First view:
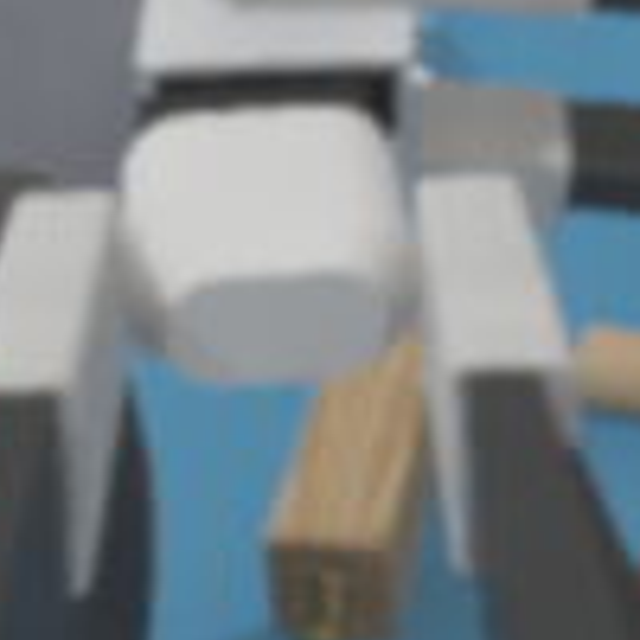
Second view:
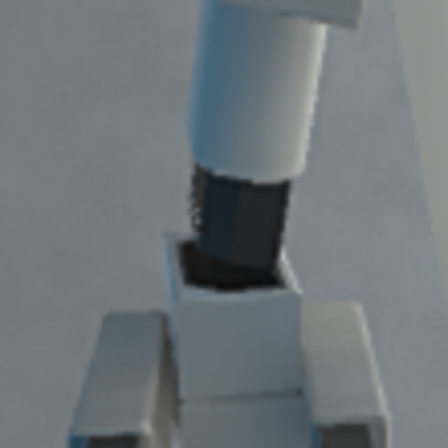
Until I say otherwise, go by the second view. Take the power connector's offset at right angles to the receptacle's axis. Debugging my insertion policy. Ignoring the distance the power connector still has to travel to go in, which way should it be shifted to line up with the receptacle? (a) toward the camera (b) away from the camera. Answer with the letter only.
a

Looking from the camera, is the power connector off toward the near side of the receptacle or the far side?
Far side

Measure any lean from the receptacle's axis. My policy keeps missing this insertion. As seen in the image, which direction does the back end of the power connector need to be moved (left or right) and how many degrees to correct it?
Left, 10 degrees

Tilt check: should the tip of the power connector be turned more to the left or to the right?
right

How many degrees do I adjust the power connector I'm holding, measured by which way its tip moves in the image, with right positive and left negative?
10°

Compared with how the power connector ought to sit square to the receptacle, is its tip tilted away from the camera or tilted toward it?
Away from the camera
